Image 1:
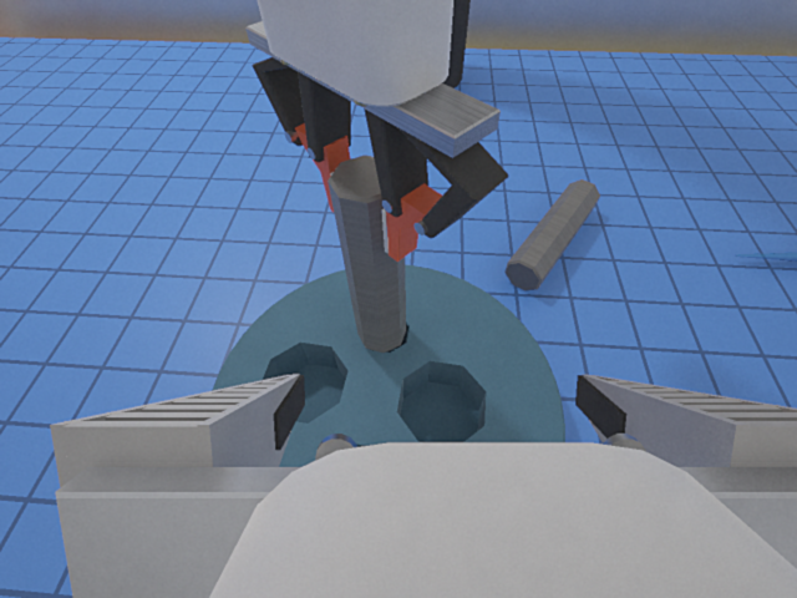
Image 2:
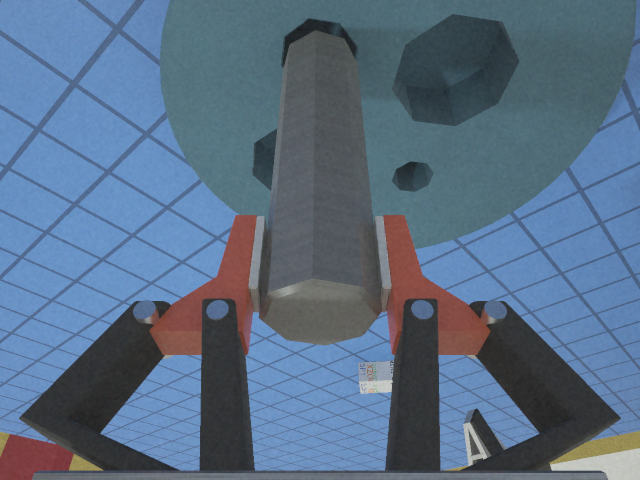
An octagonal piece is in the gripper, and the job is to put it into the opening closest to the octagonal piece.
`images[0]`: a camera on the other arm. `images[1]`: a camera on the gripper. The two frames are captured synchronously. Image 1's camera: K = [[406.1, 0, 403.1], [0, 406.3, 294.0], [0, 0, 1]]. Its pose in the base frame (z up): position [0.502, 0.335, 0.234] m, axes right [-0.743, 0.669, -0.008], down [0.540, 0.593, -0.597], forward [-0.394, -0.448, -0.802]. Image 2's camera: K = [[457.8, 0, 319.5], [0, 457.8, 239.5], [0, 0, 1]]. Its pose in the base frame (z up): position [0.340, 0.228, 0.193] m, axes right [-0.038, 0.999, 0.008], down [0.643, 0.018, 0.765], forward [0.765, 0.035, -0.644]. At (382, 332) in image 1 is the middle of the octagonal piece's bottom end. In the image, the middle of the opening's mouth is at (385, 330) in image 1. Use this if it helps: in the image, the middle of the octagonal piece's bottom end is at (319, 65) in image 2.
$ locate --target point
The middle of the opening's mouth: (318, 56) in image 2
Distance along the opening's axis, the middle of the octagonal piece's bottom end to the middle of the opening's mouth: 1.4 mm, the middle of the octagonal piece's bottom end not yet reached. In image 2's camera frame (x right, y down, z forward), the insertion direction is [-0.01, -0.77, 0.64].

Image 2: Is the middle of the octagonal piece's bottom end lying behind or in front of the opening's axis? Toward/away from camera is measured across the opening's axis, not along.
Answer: behind
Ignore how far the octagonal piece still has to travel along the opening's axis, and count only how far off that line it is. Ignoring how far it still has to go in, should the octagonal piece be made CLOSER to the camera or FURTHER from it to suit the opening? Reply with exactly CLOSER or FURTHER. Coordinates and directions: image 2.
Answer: CLOSER
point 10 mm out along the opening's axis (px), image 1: (384, 321)
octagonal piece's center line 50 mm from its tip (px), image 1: (376, 278)
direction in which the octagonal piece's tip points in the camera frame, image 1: [0.01, 0.60, 0.80]
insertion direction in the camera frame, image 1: [0.01, 0.60, 0.80]
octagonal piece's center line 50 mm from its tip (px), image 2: (319, 149)
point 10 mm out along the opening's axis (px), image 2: (319, 70)
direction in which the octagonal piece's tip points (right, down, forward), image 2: [0.00, -0.76, 0.64]
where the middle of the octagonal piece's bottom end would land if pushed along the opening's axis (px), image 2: (319, 63)
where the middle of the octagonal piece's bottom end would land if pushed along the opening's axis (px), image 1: (382, 334)
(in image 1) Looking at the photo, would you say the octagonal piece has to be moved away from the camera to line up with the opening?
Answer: Yes
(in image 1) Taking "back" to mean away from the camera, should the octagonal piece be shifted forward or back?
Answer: back
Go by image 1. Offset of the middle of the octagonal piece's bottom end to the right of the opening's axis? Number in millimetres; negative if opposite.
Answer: -2
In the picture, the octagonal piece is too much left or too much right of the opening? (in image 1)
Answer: Too much left
